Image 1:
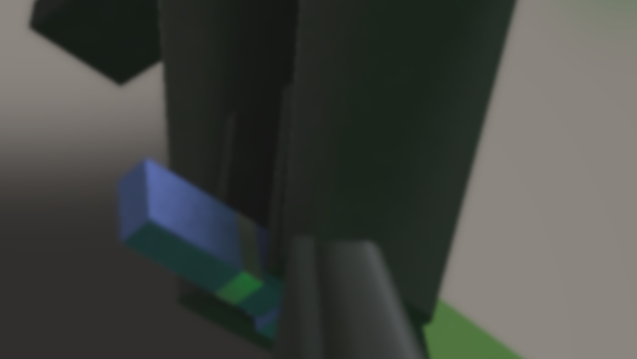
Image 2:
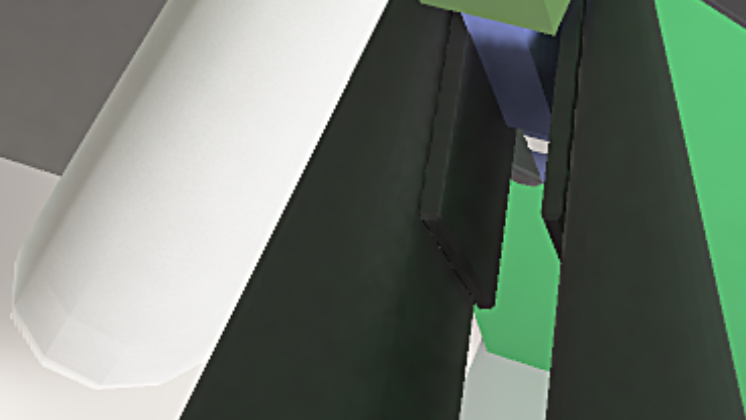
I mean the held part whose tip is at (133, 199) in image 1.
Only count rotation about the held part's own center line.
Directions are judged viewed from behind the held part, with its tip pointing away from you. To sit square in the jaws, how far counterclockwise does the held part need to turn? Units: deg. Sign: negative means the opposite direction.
+16
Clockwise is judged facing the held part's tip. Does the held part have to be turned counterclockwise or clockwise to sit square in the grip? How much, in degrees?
16° clockwise
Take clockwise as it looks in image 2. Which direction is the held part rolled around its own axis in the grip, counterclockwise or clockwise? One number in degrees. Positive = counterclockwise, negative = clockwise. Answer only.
-16
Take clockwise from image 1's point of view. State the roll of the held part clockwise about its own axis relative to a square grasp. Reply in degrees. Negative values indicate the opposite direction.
-16
